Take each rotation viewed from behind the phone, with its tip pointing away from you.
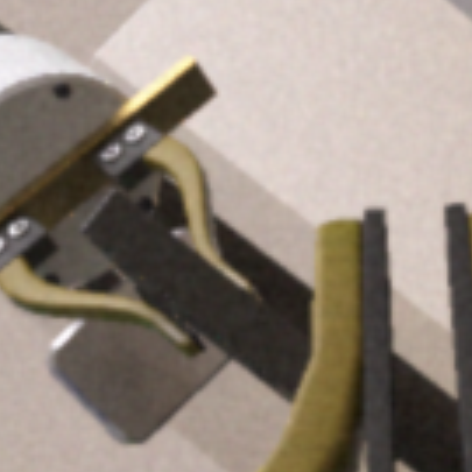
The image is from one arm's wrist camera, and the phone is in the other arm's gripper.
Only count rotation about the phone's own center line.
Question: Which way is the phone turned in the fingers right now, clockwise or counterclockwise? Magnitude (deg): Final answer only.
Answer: Clockwise, 11°
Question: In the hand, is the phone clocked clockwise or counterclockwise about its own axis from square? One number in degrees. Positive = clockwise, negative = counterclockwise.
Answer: 11
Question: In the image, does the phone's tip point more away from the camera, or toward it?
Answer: Toward
